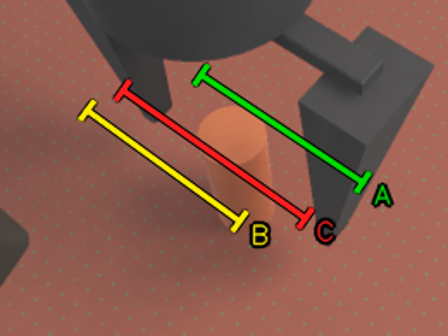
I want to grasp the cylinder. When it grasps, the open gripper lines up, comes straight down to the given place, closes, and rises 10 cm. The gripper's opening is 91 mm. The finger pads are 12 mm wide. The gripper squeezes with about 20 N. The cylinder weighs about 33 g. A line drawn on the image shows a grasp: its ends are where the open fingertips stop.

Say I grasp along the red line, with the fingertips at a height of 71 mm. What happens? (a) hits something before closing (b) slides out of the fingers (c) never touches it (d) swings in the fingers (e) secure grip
c
